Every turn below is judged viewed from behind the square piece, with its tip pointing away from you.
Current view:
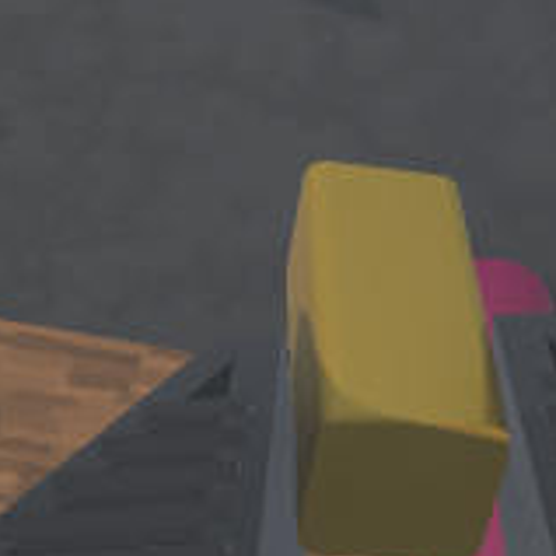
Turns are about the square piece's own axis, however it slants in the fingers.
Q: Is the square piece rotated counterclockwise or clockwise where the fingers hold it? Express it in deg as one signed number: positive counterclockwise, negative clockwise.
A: -14

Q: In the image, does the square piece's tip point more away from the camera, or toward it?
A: away
